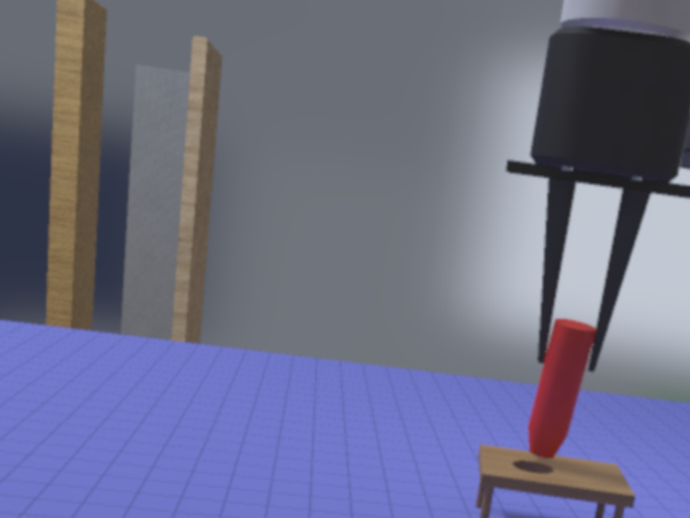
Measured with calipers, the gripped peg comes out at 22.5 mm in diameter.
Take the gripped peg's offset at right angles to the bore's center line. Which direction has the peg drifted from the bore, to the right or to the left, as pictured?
It has drifted to the right.
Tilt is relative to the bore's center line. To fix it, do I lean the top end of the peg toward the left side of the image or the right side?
Left side
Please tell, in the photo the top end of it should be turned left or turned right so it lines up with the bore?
left
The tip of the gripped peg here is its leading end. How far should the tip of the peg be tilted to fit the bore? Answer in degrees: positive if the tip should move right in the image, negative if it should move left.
+4°
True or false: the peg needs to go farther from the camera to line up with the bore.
False
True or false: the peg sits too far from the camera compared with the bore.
True
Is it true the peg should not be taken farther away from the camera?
Yes
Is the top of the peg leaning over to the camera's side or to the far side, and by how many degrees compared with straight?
To the camera's side, 4 degrees.
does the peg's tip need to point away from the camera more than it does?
no
